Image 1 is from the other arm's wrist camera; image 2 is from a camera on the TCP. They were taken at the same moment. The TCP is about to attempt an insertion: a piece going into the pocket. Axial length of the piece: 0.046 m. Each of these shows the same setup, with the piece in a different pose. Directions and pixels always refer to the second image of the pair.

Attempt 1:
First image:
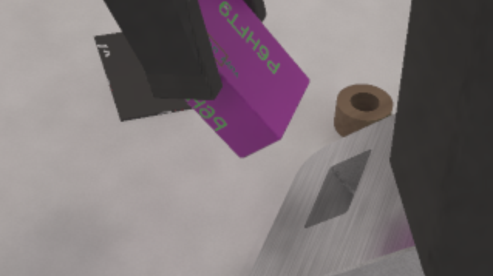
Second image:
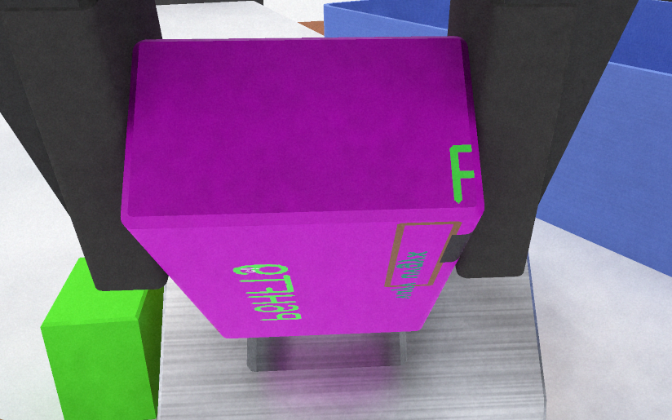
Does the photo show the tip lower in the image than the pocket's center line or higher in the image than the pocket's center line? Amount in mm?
0.0 mm
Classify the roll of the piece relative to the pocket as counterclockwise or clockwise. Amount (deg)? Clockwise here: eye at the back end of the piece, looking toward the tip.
0°
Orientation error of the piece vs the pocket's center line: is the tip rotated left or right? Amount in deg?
0°
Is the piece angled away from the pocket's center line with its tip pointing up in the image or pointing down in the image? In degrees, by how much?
0°
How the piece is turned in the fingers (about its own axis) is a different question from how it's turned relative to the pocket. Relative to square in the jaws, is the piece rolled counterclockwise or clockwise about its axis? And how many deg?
0°
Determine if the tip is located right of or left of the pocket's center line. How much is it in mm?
0.0 mm
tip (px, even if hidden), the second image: [321, 277]
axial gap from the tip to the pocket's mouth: 29.3 mm

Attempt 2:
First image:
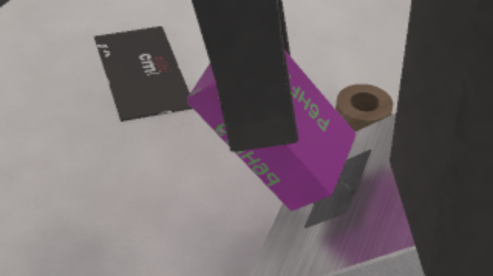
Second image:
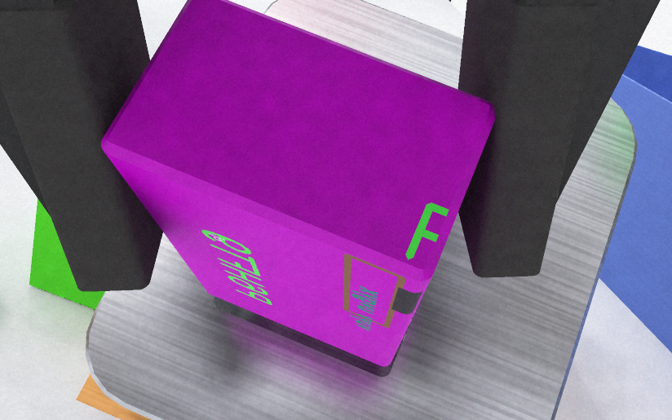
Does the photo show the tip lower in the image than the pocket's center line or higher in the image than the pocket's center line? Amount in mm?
0.1 mm higher
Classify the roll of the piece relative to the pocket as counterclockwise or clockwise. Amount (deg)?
0°
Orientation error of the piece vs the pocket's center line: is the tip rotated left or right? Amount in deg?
0°
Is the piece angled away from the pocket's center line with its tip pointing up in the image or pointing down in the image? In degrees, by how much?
0°
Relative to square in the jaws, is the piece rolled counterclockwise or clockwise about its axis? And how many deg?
25° clockwise
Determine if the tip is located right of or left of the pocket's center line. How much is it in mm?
0.1 mm left
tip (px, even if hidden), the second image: [319, 277]
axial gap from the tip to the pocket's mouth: 6.6 mm

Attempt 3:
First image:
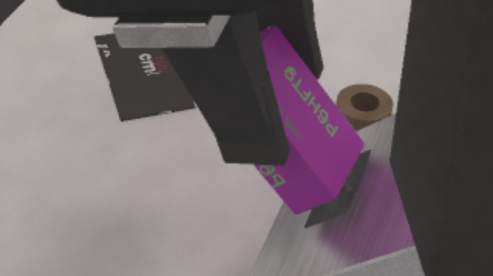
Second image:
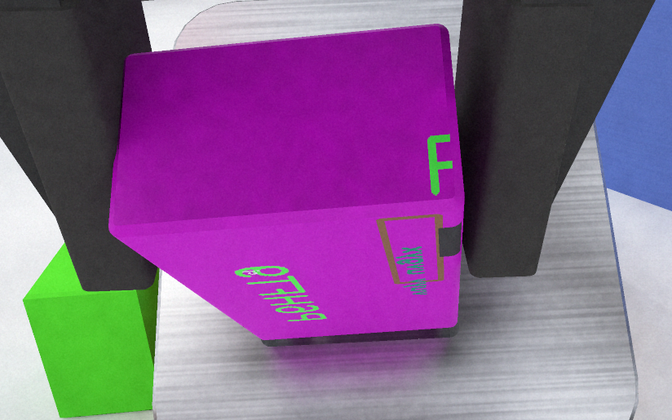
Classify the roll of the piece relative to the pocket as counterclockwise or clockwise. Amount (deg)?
0°
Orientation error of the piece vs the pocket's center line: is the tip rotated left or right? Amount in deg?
5° right
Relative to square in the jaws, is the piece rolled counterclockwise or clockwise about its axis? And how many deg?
0°
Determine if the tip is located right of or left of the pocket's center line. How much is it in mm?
0.3 mm left
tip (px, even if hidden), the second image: [355, 276]
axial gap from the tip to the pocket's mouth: 3.6 mm

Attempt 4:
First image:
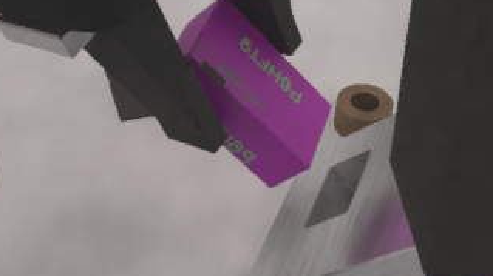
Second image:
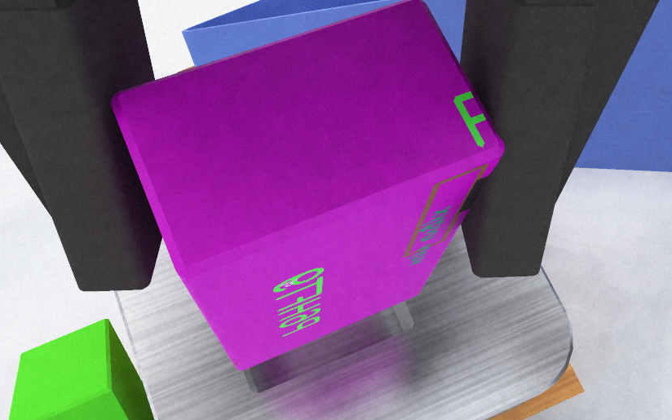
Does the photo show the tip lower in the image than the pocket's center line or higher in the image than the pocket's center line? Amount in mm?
0.2 mm higher
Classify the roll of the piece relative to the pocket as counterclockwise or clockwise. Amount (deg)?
2° counterclockwise
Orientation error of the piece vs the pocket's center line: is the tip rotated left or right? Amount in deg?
4° left
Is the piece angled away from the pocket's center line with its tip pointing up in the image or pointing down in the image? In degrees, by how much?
1° up
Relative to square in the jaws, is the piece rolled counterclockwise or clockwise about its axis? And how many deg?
22° counterclockwise
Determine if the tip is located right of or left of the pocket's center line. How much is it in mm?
0.1 mm left
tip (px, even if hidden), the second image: [309, 279]
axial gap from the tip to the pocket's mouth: 17.8 mm

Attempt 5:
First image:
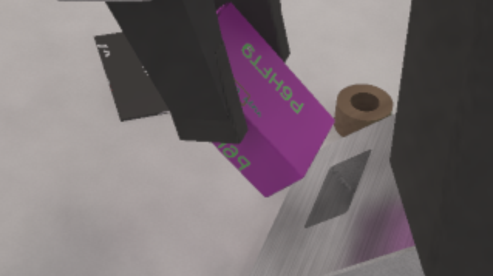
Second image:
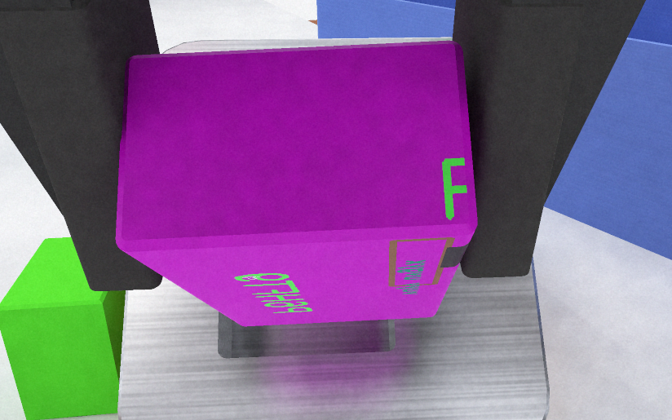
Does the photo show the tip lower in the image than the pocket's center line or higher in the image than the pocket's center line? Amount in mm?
1.6 mm higher
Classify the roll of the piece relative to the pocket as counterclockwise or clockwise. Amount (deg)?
0°
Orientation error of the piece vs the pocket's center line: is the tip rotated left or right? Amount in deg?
3° right
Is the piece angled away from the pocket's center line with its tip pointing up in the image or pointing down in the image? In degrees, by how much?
4° up
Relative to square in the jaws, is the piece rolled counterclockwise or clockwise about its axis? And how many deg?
0°
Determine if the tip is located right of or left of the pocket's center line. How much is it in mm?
5.1 mm right
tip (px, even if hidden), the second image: [335, 264]
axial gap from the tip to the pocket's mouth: 16.9 mm

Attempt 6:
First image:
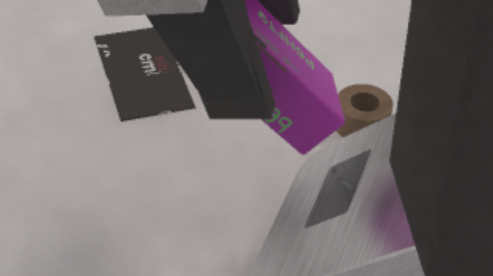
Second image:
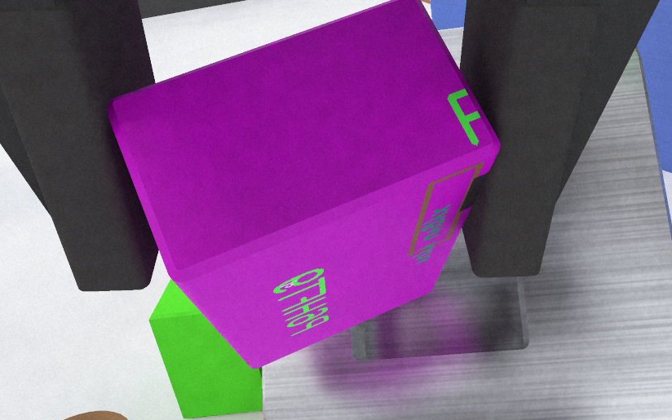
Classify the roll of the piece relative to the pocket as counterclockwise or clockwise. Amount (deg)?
22° counterclockwise
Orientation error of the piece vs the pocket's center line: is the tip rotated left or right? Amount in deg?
11° left
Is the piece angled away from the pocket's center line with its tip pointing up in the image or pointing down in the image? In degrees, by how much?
2° down
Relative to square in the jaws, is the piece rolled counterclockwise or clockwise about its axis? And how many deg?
22° counterclockwise
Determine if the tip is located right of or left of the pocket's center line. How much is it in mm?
15.2 mm left
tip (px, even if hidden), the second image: [322, 277]
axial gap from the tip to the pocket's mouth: 18.0 mm
